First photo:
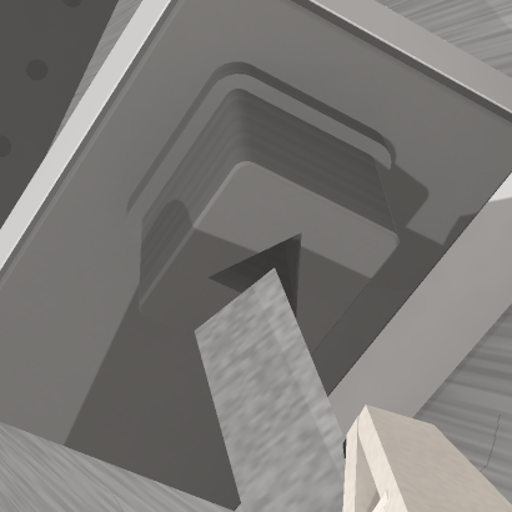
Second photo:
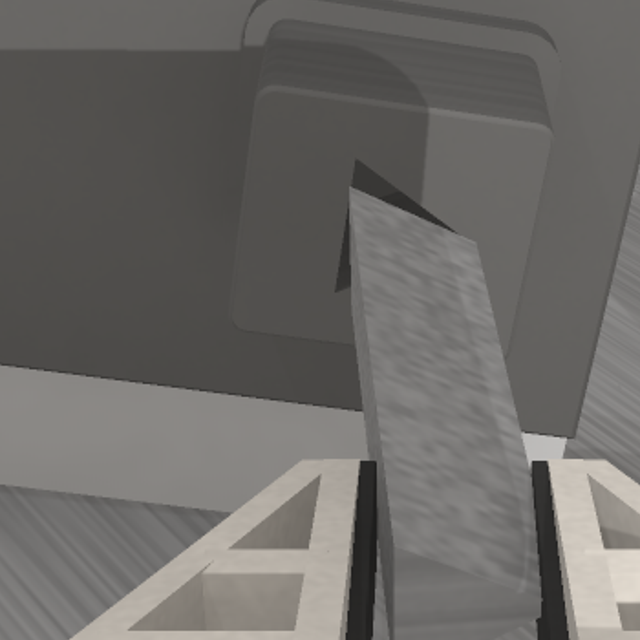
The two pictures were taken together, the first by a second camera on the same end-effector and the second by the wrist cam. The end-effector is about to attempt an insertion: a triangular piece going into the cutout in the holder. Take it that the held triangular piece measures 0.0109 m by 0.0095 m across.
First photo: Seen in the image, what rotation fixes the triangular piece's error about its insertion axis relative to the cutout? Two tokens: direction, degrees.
clockwise 9.4
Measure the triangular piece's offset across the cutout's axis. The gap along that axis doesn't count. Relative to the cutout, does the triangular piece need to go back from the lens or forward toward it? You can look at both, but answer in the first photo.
Back from the lens, 1.6 mm.
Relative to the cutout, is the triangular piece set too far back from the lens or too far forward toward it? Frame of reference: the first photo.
Too far forward toward the lens, 1.6 mm.
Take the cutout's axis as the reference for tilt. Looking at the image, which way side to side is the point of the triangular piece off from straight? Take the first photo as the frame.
Left
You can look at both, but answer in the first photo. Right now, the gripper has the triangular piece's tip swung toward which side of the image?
Left
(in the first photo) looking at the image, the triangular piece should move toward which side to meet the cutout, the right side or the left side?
the right side
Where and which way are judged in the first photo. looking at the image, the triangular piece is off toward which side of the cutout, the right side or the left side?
the left side
